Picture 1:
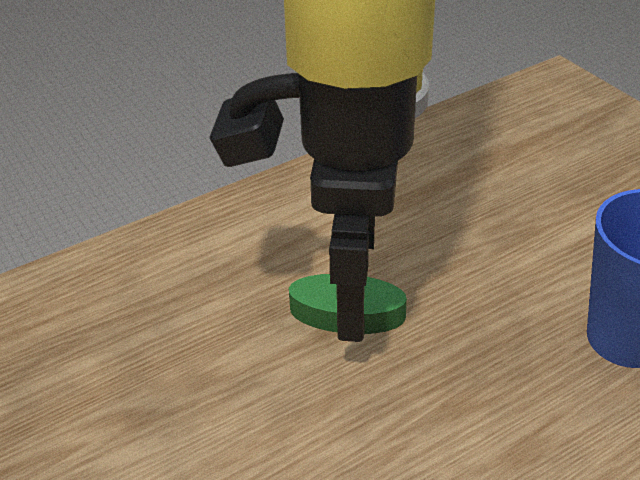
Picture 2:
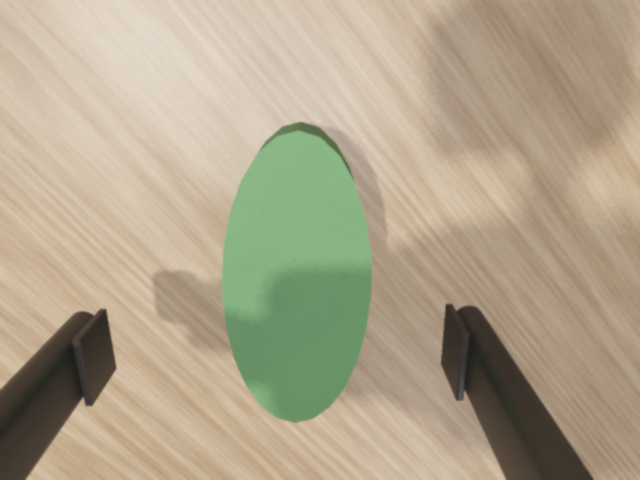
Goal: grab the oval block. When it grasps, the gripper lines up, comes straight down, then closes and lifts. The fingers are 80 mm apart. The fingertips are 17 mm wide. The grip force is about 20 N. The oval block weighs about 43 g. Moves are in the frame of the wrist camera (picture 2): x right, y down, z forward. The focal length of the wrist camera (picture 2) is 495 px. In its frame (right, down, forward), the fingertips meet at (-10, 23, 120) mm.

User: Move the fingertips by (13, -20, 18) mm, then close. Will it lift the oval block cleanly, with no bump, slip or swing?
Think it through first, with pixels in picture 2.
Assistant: Open fingertips: (188, 254) and (474, 250)
Their height above the table: 5 mm
Way in: clear.
The fingers overlap it by 14 mm from their tips.
Width at the pads: 38 mm
Once gripped, the pads press on it head-on.
Weight: about 43 g
Center of mass: (297, 277), 5 mm horizontally from the middle of where it's gripped
The pads can hold that.
Answer: Yes.

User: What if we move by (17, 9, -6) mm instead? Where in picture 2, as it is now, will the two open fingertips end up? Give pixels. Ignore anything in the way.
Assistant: (176, 384) and (523, 379)

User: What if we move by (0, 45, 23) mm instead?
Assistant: (145, 479) and (423, 474)

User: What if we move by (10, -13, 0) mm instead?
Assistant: (155, 286) and (485, 281)
